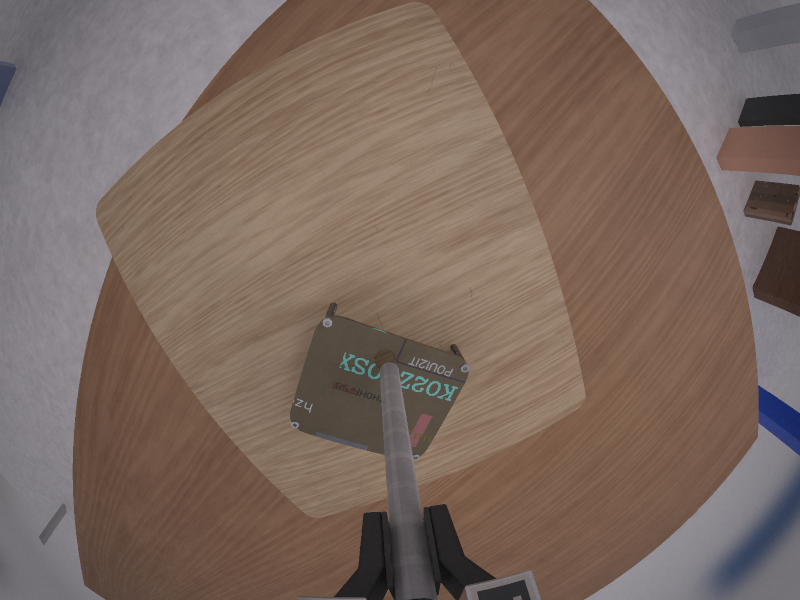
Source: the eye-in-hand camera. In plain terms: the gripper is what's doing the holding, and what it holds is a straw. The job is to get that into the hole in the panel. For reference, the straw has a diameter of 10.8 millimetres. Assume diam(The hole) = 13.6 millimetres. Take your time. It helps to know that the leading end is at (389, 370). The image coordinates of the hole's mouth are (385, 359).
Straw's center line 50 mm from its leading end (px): (395, 425)
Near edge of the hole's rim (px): (384, 349)
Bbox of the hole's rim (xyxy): [373, 349, 396, 369]
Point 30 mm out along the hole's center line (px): (387, 386)
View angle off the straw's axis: 29°
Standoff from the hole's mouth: 8.7 mm
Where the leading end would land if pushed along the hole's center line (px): (388, 363)

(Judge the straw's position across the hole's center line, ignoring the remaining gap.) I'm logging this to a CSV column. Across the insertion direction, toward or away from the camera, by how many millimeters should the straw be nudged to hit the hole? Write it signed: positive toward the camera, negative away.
3.0

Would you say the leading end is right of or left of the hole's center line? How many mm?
Right, 1.7 mm

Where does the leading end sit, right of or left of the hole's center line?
Right
